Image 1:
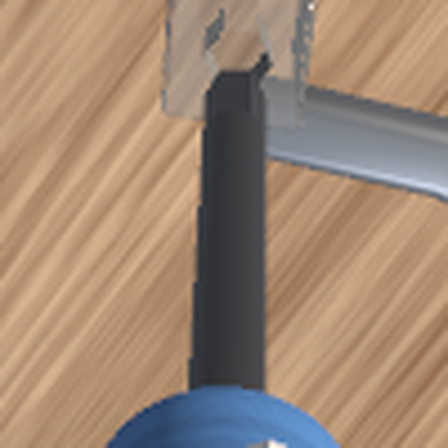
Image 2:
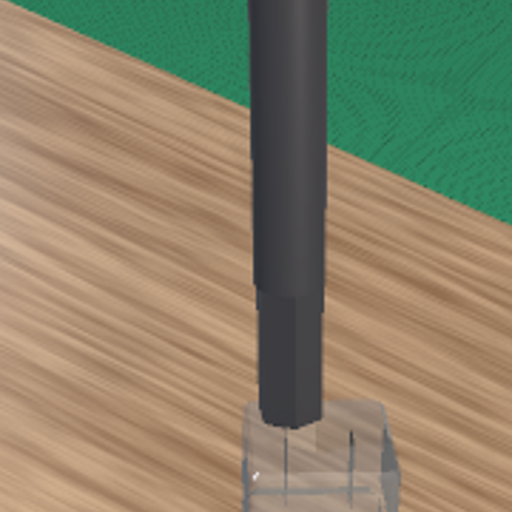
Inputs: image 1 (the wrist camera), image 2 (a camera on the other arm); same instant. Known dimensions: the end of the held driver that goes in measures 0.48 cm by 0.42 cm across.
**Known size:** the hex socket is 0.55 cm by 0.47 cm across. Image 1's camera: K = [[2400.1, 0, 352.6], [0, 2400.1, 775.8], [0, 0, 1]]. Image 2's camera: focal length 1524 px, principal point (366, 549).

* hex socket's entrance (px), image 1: (238, 61)
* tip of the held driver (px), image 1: (235, 93)
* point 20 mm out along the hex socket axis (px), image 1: (240, 149)
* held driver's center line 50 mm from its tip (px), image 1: (227, 378)
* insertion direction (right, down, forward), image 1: [-0.05, -0.56, 0.83]
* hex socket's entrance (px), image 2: (319, 435)
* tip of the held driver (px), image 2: (290, 415)
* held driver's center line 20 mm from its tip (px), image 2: (288, 133)
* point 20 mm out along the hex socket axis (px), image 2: (329, 159)
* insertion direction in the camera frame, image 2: [-0.05, 0.83, 0.55]
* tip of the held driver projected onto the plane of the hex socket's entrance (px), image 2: (290, 435)
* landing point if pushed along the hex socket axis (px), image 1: (235, 87)
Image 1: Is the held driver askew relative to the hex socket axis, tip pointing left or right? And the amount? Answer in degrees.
right, 1°
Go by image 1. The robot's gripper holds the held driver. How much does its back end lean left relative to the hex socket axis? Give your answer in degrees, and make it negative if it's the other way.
1
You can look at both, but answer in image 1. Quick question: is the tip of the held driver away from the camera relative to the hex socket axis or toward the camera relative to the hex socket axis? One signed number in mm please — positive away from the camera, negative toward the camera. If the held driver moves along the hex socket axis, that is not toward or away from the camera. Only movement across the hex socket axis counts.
2.1
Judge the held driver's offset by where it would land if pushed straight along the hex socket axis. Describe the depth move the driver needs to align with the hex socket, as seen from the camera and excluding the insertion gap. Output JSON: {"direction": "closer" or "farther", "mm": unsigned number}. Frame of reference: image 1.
{"direction": "closer", "mm": 2.1}
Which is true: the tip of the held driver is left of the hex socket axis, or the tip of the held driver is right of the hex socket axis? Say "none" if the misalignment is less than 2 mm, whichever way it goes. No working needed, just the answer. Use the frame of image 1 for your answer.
none
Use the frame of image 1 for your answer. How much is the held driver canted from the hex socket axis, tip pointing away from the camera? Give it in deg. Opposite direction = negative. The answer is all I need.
-1
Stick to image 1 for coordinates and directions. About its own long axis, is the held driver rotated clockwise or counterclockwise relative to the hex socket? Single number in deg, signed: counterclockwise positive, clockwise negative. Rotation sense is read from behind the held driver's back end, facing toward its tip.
5
